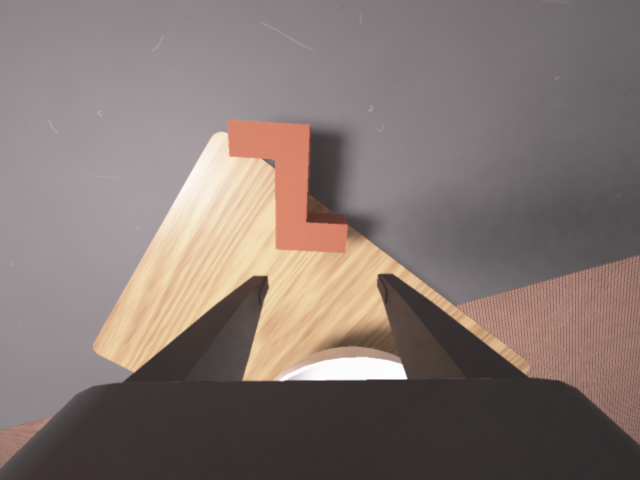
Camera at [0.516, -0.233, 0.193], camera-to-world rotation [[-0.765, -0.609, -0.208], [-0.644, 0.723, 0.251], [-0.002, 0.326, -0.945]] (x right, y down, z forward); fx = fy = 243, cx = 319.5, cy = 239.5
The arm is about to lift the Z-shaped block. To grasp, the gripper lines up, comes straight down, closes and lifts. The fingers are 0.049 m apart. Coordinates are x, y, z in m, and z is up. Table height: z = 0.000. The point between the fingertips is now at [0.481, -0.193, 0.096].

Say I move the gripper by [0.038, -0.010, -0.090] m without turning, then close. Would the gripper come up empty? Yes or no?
No

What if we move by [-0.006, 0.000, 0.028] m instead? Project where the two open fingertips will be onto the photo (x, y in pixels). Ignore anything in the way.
[266, 331] and [408, 330]

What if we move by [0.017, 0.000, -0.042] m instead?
[260, 231] and [341, 230]

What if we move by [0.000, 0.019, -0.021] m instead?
[255, 286] and [344, 285]

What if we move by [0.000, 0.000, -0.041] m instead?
[282, 249] and [362, 247]
